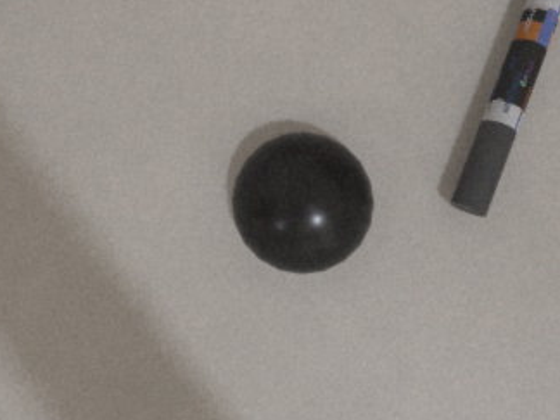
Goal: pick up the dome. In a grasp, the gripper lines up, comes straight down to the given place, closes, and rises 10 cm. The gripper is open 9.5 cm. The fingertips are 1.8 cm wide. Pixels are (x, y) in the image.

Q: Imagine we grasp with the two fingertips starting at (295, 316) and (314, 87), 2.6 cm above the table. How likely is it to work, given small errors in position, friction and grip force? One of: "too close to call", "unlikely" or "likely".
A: unlikely
